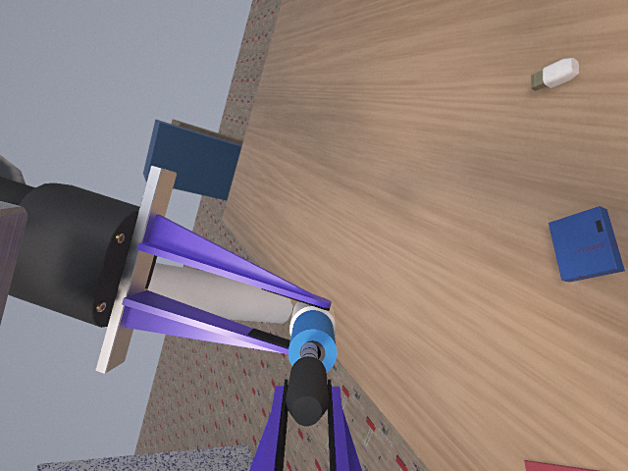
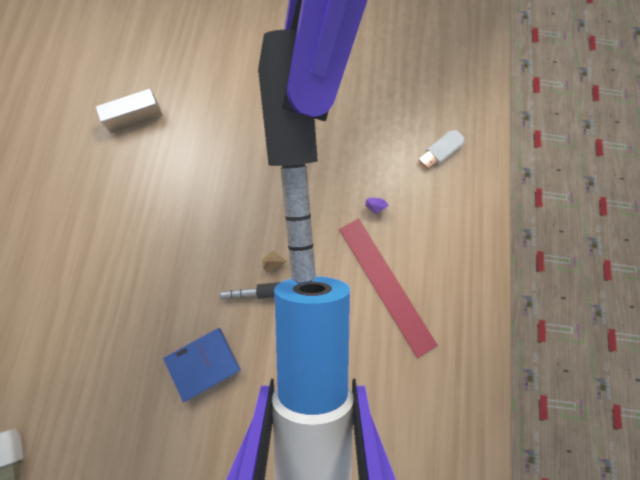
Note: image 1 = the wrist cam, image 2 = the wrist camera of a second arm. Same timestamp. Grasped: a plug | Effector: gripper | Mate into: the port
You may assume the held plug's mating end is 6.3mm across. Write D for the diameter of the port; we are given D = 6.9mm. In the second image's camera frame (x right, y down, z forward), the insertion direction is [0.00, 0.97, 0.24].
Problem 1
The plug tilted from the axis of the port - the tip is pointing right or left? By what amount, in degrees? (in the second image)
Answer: 4 degrees right

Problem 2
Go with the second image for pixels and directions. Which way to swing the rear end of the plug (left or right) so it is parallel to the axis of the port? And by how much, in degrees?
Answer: 4 degrees right

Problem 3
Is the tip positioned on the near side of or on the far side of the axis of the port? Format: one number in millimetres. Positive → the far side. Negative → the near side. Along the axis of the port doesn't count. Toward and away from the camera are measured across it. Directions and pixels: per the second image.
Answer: -1.8

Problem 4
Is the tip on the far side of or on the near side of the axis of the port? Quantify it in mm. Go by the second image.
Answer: 1.8 mm to the near side

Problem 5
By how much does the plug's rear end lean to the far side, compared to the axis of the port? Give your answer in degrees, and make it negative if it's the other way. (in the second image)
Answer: -1
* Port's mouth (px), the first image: (312, 353)
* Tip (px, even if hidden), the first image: (309, 349)
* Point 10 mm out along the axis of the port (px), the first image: (312, 362)
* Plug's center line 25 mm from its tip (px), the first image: (308, 369)
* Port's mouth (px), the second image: (312, 288)
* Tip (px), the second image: (304, 280)
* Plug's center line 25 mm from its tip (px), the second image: (295, 183)
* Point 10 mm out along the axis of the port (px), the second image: (312, 252)
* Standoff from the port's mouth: 2.9 mm
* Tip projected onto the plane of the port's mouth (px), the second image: (304, 291)
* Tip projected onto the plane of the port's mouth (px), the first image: (309, 347)

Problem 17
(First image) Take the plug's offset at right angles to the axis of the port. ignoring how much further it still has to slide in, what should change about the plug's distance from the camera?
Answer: make it farther

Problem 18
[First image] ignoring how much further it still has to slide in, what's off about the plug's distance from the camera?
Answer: it's too close
